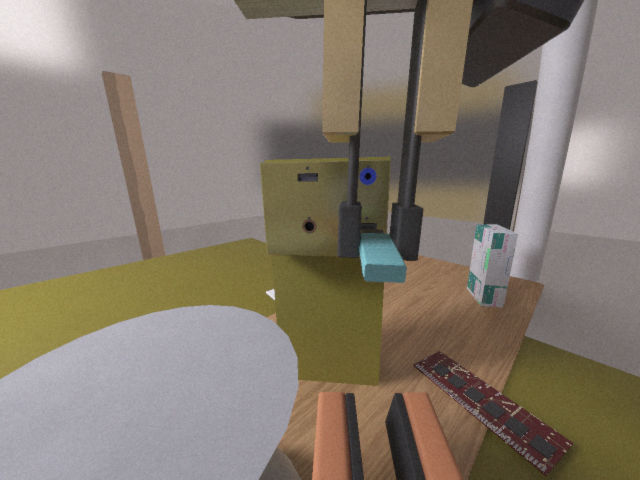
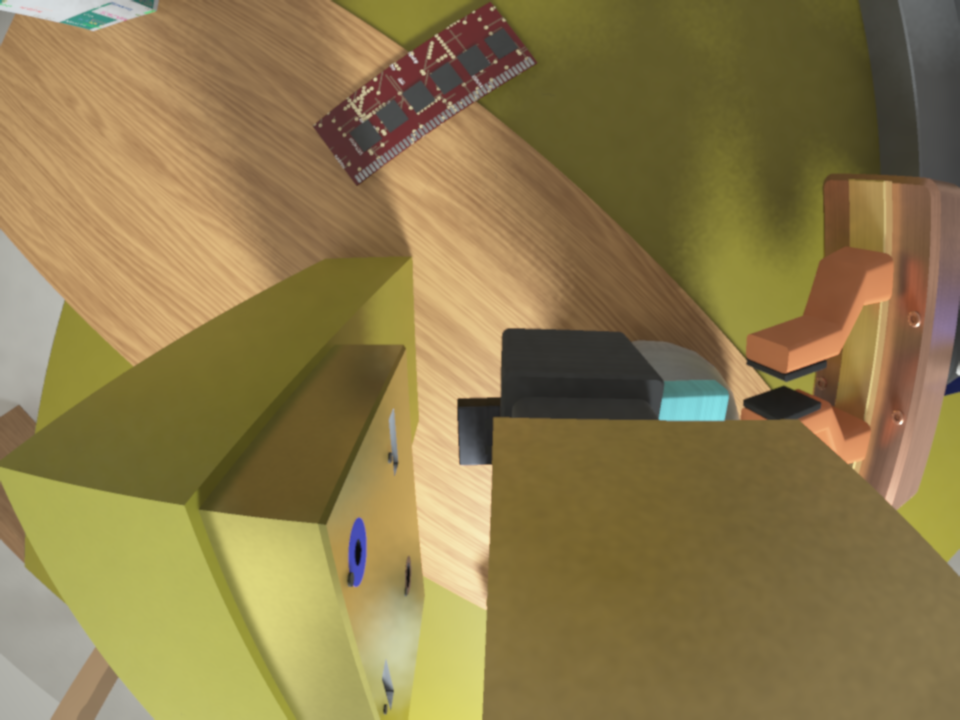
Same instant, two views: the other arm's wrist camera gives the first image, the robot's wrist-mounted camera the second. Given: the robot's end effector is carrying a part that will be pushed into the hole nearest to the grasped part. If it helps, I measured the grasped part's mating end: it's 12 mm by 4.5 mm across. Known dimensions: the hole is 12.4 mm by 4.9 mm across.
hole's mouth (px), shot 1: (366, 226)
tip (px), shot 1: (371, 232)
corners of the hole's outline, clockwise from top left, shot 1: (356, 222), (376, 222), (376, 230), (356, 230)
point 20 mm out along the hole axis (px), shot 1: (368, 234)
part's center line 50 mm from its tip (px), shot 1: (384, 271)
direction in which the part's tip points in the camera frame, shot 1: [0.10, -0.32, 0.94]
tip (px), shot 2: (457, 432)
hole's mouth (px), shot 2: (393, 442)
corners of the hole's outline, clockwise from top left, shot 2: (393, 407), (398, 463), (394, 477), (388, 419)
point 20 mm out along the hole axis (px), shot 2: (501, 444)
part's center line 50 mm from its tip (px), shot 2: (708, 419)
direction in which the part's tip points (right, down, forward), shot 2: [-1.00, 0.03, -0.03]
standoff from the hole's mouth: 12.0 mm
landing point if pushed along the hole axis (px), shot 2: (393, 430)
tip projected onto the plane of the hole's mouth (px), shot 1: (369, 228)
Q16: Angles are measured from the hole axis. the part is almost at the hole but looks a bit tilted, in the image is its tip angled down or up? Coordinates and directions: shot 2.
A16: its tip is angled down.
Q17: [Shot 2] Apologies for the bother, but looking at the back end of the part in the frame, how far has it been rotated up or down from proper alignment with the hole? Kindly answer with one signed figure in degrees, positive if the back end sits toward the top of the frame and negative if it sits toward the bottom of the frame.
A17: +2°
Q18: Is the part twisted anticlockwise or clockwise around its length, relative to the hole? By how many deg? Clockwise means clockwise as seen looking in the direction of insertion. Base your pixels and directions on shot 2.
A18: clockwise, 2°
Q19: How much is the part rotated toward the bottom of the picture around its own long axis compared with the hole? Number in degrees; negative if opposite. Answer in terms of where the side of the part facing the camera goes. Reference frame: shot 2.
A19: -2
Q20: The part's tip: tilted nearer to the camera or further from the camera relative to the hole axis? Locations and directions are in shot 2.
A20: nearer
